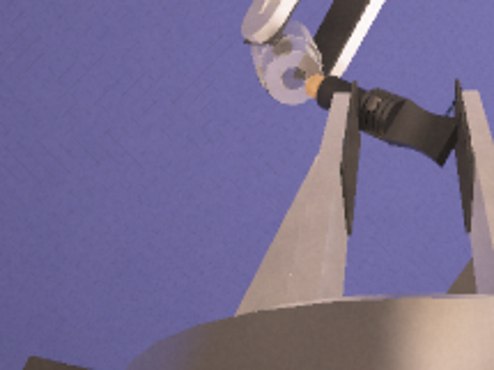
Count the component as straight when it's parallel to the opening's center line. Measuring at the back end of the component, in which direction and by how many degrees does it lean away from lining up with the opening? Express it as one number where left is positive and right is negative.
-30°
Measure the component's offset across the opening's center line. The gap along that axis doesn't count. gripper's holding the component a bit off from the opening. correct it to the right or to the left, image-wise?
to the left
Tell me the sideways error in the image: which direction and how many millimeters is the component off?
Right, 4.7 mm
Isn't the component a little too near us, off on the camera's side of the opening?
No
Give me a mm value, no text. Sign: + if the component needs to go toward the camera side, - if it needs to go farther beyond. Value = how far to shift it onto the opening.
2.8
